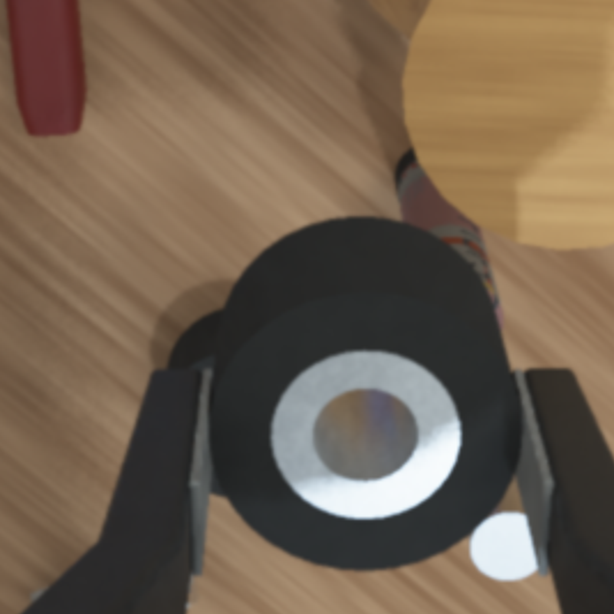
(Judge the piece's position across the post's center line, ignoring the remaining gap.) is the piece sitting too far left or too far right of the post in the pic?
too far left

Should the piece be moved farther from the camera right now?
Yes

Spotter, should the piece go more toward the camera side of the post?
No

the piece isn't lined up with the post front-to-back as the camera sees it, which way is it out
forward, toward the camera
